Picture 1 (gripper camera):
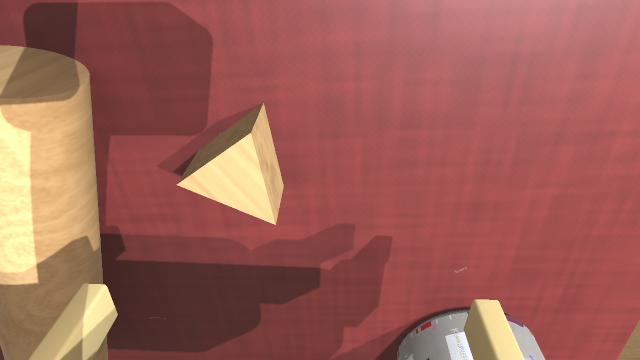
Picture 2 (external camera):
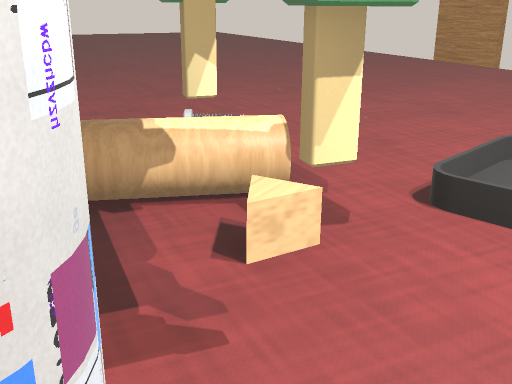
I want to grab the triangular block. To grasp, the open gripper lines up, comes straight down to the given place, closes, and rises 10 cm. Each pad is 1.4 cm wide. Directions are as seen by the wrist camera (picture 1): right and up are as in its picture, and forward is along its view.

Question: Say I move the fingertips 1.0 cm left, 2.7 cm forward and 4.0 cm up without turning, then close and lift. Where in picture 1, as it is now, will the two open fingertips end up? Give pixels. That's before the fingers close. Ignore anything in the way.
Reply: (125, 167) and (411, 177)

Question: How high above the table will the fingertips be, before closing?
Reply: 1.6 cm

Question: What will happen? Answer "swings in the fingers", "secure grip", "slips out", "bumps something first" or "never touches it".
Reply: secure grip
